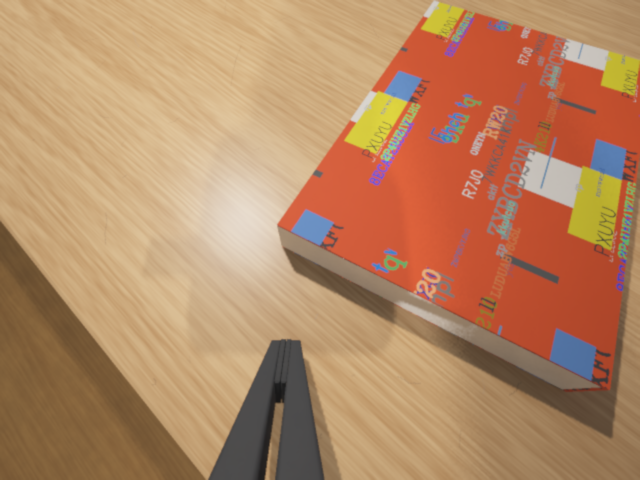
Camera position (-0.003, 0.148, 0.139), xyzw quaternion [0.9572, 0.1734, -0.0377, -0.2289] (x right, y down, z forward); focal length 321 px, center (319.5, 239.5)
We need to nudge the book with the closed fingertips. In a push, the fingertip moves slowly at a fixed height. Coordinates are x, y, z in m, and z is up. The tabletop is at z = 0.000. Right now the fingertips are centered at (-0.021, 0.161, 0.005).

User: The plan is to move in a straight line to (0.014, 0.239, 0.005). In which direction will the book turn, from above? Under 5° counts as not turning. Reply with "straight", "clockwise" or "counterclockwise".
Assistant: straight
